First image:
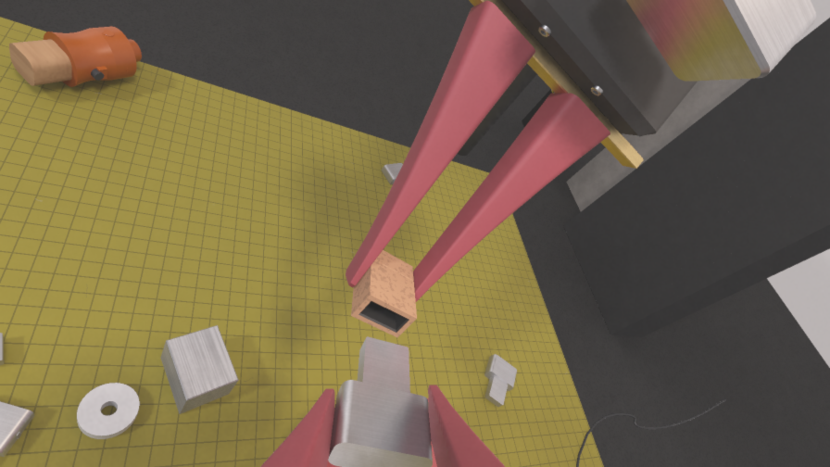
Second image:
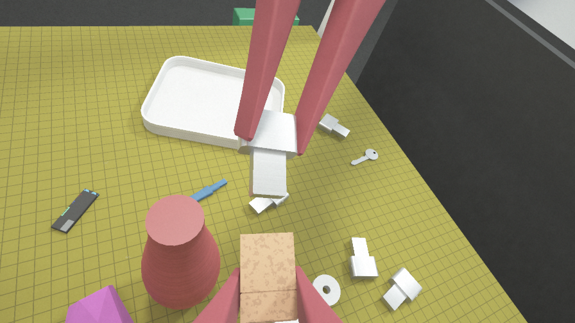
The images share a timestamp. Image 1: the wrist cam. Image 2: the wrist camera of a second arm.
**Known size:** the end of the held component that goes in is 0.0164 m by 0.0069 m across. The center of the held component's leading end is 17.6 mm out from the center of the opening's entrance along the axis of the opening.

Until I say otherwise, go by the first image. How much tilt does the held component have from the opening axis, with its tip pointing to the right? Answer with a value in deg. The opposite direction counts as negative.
1
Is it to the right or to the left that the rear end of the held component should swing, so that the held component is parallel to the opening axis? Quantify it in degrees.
Right, 1°
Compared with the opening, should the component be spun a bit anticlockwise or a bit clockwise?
clockwise
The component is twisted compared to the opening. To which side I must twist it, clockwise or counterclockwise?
Clockwise
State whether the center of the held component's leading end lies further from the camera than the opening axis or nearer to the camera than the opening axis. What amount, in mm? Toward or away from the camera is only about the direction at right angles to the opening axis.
Nearer, 2.0 mm
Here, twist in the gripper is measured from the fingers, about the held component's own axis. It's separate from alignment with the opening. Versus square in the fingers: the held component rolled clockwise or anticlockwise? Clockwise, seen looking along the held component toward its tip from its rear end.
Clockwise
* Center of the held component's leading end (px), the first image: (384, 347)
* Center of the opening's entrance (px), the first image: (384, 317)
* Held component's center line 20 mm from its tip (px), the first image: (383, 394)
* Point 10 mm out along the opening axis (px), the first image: (384, 335)
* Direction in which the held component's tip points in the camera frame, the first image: [-0.04, -0.54, 0.84]
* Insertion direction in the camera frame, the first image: [-0.06, -0.56, 0.83]
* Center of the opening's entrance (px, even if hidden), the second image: (266, 235)
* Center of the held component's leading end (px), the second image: (267, 196)
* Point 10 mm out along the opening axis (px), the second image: (265, 213)
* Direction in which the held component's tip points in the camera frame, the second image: [0.02, 0.94, -0.34]
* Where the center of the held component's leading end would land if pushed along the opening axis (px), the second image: (268, 234)
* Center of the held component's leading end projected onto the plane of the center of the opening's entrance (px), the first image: (384, 313)
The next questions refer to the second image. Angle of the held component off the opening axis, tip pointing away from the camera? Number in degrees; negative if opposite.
1
